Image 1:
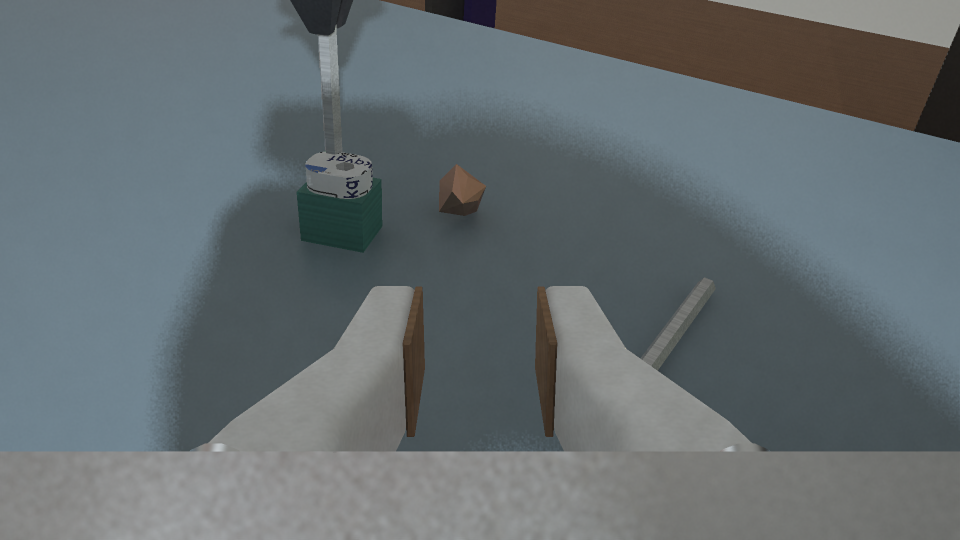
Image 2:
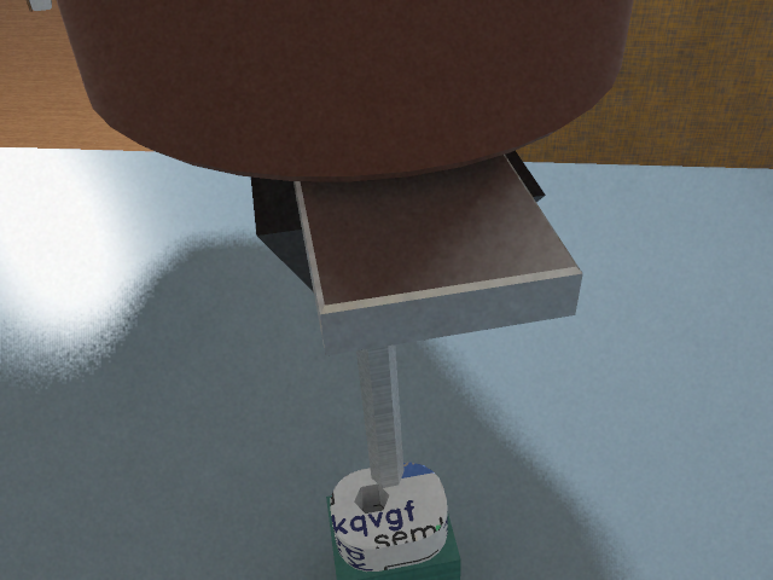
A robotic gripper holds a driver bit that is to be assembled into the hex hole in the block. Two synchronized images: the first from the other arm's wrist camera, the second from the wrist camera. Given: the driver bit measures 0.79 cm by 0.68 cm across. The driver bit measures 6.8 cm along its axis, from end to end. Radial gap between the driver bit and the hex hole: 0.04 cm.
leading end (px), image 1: (333, 151)
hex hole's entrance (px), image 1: (345, 166)
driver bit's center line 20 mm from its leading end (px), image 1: (331, 106)
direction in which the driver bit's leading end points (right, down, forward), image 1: [-0.06, 0.82, 0.56]
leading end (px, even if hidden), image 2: (387, 475)
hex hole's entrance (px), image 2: (371, 498)
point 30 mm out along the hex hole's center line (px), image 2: (362, 419)
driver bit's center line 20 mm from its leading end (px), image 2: (382, 422)
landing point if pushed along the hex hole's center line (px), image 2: (389, 492)
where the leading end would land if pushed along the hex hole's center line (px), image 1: (334, 165)
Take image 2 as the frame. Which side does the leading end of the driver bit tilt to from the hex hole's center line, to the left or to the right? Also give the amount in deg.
0°
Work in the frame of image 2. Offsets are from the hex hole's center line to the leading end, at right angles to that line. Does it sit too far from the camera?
Yes.
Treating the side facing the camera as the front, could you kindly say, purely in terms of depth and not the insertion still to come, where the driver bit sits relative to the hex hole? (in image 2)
Behind it
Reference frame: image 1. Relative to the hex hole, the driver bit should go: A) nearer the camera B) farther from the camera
A
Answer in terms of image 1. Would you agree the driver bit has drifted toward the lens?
No
